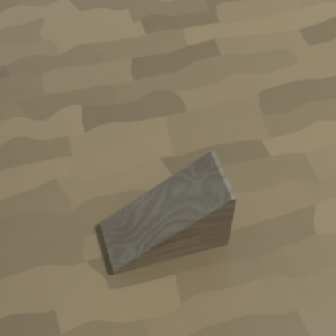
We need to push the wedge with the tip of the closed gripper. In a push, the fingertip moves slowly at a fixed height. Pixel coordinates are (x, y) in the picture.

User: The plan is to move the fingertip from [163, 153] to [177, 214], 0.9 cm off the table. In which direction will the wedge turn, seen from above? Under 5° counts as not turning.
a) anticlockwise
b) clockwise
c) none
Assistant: c
